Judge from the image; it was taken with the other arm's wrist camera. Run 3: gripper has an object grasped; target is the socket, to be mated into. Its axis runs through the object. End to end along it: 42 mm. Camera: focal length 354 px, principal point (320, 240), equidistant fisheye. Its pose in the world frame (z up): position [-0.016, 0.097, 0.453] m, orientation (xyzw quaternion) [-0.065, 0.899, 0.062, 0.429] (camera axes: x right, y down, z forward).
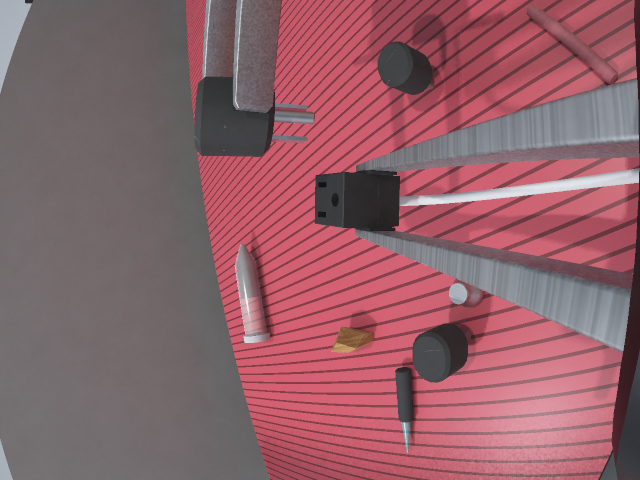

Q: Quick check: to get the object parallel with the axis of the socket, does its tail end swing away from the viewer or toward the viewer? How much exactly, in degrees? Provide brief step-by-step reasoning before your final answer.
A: Tip at (309, 121)
30 mm back along its center line: (229, 117)
If it were straight, that would be at (232, 114)
The difference has a component of 4.1 px away from the viewer
At about 0.7 px/mm, that's 4.1 / 0.7 = 5.9 mm
Its tail end leans asin(5.9 / 30) = 11° that way, so its tip points toward the viewer
=> toward, 11 degrees

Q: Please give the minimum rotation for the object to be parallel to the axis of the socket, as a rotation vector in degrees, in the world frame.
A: [0, -11, 0]

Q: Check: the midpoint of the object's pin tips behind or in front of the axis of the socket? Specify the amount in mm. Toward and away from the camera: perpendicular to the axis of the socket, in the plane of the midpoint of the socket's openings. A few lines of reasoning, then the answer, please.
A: Tip at (309, 121), socket at (327, 199)
Gap along the axis ≈ 12.6 mm
Pushed straight in, it lands at (337, 125)
Its miss has a component of 4.4 px toward the viewer
Scale that way ≈ 1.23 px/mm
Offset = 4.4 / 1.23 = 3.6 mm
=> in front, 3.6 mm

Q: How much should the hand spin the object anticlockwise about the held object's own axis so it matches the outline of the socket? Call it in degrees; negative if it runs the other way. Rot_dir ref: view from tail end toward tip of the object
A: -1

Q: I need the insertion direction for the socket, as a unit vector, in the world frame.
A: [-0.19, -0.02, -0.98]

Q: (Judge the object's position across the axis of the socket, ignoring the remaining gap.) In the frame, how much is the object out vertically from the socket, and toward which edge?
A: 30.4 mm, toward the top edge

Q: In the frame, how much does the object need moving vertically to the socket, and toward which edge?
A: 30.4 mm, toward the bottom edge

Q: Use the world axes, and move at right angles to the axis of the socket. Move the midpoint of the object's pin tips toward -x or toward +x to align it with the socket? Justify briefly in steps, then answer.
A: Move toward the bottom of the picture ≈ 30.4 mm, along [0.05, 1.00, -0.03]
Move away from the viewer ≈ 3.5 mm, along [0.98, -0.05, -0.19]
x: 30.4 × 0.05 + 3.5 × 0.98 = 5.0 mm
=> +x
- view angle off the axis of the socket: 61 degrees
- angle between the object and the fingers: 89 degrees
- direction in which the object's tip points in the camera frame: [0.96, -0.01, 0.29]
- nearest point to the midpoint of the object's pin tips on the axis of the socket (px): (300, 199)
